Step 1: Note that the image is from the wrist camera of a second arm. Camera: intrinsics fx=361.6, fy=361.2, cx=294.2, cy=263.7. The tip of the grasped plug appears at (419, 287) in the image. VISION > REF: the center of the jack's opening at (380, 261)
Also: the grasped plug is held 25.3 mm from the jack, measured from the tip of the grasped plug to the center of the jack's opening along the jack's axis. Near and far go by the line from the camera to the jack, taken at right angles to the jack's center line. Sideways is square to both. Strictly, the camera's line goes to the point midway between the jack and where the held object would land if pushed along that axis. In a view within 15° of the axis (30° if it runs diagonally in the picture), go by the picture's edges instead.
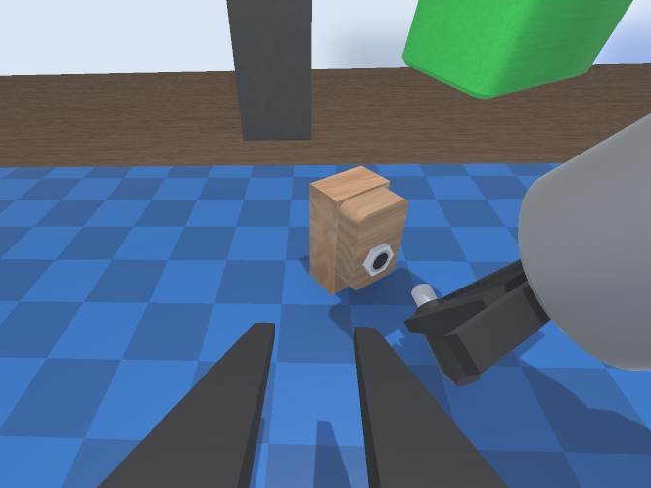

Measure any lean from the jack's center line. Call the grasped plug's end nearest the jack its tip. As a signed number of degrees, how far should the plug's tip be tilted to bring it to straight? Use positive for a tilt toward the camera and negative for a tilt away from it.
+10°
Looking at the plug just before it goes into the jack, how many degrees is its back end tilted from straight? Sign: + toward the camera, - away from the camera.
+10°
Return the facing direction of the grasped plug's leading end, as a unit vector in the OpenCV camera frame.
[-0.18, -0.74, 0.65]
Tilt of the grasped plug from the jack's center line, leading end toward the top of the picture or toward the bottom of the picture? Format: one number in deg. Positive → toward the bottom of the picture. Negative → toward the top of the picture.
-22
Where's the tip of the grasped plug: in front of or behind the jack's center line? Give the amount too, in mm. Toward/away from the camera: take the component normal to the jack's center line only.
Behind, 5.6 mm
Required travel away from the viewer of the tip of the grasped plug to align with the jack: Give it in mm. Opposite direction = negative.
-5.6
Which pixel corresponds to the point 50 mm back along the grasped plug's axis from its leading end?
(465, 376)
